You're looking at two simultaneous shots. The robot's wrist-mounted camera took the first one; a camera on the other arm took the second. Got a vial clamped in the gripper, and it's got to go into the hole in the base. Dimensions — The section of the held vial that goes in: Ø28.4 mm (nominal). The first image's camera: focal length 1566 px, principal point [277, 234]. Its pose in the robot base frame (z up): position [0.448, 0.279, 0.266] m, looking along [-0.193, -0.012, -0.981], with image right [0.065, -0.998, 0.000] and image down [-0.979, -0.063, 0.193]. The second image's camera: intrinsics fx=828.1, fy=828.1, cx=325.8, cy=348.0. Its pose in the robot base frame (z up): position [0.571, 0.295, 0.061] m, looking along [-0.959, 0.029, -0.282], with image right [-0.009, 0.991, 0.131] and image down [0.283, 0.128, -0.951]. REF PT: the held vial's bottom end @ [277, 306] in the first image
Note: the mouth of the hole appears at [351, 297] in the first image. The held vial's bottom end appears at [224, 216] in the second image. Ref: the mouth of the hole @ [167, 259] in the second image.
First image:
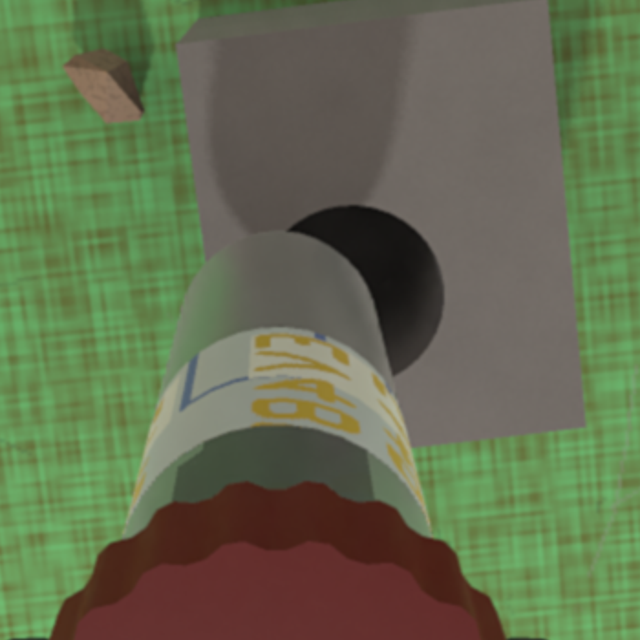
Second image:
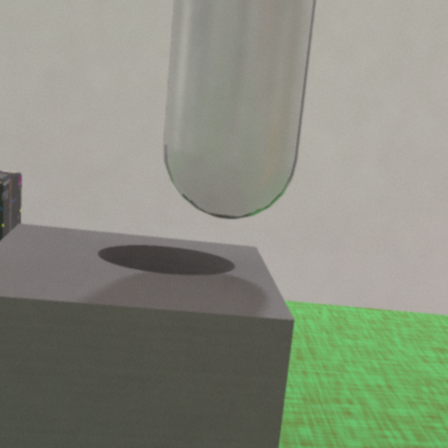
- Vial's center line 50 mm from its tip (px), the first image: [277, 405]
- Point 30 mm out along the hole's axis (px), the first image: [360, 346]
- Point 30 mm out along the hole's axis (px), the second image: [178, 118]
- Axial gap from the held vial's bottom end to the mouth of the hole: 10.9 mm
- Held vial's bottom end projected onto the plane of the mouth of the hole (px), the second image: [220, 266]
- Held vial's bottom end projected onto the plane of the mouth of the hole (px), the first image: [277, 290]
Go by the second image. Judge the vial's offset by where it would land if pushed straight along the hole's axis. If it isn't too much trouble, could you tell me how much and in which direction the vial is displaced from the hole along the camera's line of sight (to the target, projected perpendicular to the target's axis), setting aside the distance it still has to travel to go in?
2.0 mm toward the camera
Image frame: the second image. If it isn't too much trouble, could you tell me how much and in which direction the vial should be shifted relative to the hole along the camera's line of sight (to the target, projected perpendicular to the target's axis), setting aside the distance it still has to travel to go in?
2.0 mm away from the camera
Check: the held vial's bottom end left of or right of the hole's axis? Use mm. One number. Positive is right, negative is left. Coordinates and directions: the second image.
11.5
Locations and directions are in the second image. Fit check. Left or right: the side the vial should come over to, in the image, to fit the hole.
Left
